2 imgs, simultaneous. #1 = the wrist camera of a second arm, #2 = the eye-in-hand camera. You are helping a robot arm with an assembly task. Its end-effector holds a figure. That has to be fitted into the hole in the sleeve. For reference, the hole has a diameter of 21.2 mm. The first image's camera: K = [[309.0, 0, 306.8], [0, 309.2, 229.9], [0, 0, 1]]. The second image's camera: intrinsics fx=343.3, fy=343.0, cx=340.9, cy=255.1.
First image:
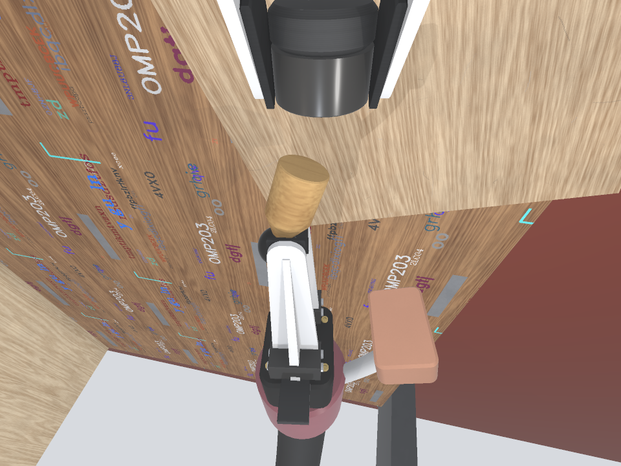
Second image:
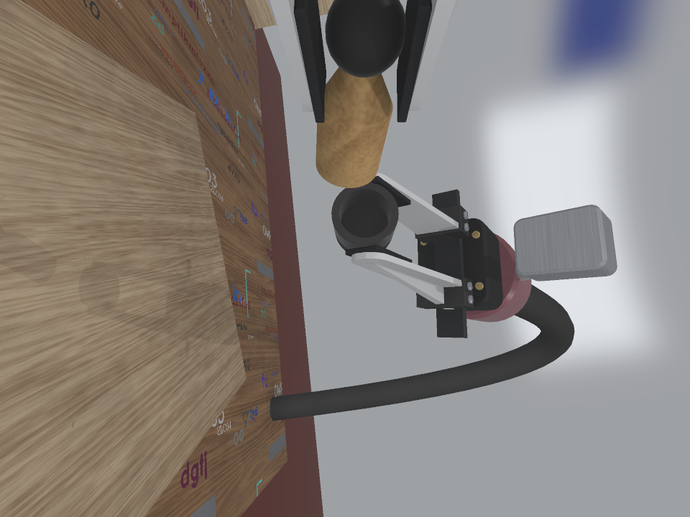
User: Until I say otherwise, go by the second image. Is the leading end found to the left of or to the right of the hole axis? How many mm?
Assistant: left, 7 mm
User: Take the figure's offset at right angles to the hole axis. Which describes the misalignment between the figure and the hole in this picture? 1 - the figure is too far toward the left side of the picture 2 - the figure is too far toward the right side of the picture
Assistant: 1
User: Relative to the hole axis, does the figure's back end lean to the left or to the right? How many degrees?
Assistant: right, 8 degrees
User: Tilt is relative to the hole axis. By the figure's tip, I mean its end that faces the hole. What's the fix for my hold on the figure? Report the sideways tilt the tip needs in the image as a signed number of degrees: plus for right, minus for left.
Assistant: 8°
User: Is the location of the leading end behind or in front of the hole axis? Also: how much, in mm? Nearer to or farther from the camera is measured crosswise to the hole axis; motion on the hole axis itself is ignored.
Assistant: behind, 6 mm
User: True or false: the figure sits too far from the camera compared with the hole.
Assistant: True
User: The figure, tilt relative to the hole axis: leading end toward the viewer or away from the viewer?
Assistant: toward
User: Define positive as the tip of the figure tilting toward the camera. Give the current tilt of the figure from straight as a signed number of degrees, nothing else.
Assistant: 19
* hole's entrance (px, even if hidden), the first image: [321, 98]
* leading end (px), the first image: [304, 167]
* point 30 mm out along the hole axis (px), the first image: [320, 180]
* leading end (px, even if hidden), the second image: [346, 165]
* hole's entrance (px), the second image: [364, 212]
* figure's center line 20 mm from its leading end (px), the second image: [354, 113]
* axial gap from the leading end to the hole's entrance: 29 mm
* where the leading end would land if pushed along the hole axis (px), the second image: [349, 198]
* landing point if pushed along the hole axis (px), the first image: [302, 89]
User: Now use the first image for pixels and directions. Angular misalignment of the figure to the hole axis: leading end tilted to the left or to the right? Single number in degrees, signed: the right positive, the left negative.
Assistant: 19
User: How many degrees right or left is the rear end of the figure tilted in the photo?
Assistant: 19° left.
